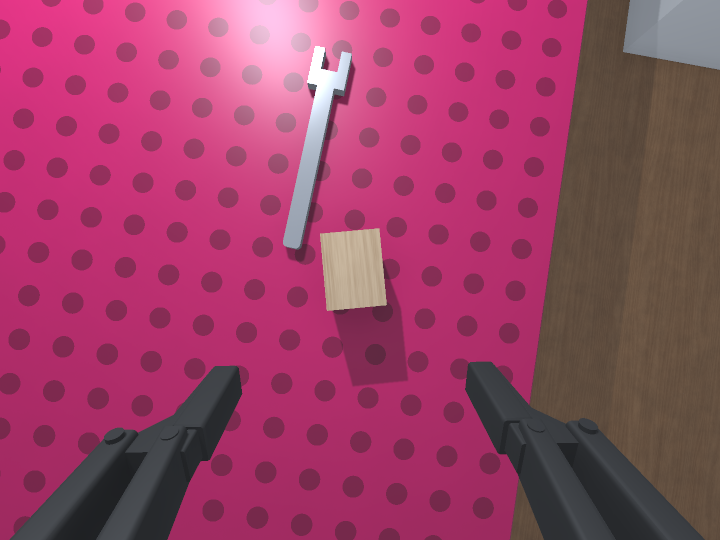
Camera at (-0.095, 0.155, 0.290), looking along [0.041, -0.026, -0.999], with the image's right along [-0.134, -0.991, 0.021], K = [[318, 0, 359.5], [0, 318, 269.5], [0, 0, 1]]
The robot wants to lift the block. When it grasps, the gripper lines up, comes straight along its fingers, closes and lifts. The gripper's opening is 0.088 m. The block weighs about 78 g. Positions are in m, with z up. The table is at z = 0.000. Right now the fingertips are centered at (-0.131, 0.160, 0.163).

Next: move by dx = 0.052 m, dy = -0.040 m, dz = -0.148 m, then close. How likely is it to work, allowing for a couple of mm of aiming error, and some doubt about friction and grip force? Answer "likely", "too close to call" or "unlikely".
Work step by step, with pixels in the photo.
Open fingertips: (340, 261) and (441, 260)
Their height above the table: 0.015 m
Way in: a finger hits the block at (336, 283).
Answer: unlikely
